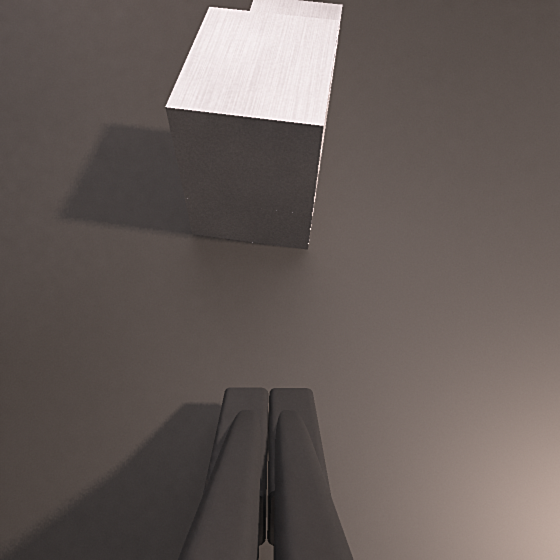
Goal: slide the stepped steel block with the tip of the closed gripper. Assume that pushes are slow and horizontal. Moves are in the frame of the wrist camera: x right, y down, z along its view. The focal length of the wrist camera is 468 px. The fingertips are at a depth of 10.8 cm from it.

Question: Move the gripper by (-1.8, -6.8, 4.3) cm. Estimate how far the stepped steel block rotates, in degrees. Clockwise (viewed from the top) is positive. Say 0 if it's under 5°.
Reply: 9

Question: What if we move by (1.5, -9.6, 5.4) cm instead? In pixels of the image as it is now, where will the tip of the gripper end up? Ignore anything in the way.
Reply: (314, 88)
